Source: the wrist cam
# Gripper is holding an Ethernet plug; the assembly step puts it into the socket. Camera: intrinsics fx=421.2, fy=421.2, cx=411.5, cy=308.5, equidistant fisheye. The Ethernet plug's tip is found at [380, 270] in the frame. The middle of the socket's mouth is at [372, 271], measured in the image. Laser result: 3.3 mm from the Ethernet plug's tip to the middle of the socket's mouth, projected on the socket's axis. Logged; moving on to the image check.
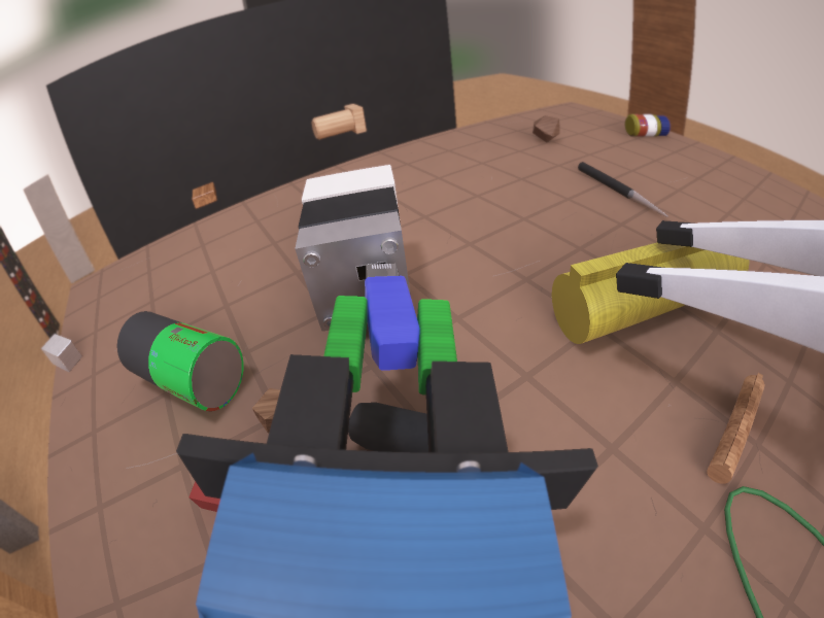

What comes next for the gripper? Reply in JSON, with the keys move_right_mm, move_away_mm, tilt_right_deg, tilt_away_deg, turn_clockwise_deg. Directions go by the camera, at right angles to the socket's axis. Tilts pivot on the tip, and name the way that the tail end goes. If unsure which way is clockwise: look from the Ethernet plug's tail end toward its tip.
{"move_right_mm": -3.4, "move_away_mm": 2.1, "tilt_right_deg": -2, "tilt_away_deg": 4, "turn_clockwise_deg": -10}
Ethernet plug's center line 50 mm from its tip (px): [397, 354]
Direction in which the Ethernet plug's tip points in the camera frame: [-0.16, -0.58, 0.80]
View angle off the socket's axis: 35 deg
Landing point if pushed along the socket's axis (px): [380, 266]
